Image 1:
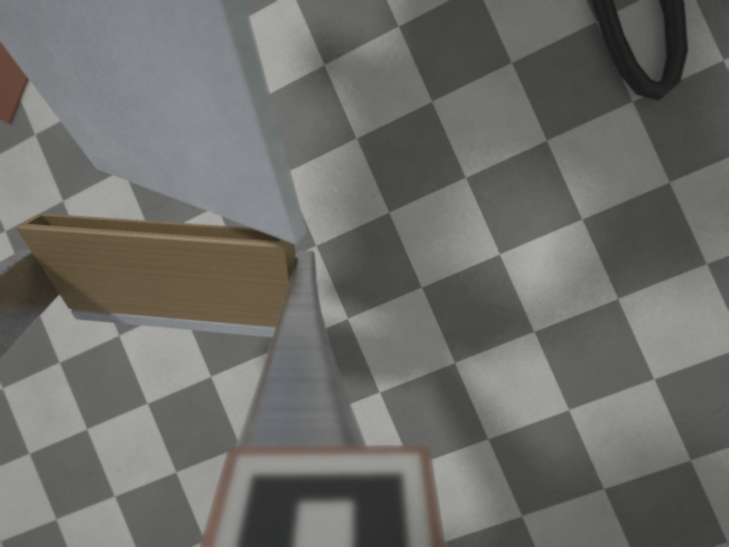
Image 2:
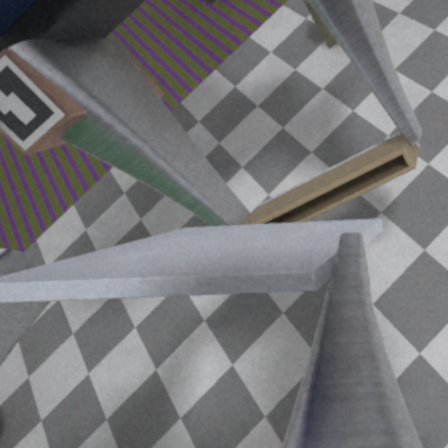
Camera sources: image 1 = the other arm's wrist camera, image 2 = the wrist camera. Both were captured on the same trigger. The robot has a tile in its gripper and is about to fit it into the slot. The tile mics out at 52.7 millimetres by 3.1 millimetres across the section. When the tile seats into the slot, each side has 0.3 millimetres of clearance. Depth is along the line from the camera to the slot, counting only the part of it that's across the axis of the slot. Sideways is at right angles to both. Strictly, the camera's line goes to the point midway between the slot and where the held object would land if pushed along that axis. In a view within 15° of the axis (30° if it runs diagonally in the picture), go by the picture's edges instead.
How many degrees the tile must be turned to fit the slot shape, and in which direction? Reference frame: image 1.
22.7° counterclockwise
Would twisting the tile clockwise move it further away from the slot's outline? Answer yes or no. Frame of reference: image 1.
Yes
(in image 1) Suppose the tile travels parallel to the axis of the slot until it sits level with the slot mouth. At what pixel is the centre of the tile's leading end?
(199, 230)
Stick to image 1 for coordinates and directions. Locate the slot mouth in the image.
(154, 228)
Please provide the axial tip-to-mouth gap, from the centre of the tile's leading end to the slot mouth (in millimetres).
7.2 mm
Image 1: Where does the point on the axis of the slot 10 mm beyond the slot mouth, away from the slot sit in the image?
(136, 181)
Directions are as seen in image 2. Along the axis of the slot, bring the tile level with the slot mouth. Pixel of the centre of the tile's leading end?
(291, 218)
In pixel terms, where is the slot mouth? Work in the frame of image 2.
(319, 203)
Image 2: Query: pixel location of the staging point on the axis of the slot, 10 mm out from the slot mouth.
(310, 217)
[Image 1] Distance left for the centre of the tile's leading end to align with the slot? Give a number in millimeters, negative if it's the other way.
7.7
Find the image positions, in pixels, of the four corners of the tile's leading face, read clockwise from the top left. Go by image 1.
(97, 169), (109, 162), (307, 233), (296, 245)
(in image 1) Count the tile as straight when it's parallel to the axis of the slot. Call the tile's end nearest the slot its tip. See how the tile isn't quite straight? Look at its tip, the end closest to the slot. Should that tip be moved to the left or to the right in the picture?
Left
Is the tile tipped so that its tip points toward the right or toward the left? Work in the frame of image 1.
Its tip points toward the right.
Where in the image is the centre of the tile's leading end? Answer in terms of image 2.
(283, 228)
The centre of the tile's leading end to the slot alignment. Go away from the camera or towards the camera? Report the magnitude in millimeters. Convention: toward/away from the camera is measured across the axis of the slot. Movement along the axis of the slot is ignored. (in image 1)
away, 5.4 mm
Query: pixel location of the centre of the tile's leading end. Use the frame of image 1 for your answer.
(189, 197)
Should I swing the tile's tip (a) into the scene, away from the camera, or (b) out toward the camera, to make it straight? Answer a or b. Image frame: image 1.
b
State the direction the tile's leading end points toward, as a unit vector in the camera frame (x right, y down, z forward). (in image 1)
[0.06, 0.64, 0.77]
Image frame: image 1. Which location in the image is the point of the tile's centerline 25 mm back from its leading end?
(108, 53)
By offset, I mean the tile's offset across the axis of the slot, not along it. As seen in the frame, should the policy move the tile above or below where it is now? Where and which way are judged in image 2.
Above
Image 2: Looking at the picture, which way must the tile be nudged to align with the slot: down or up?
Up
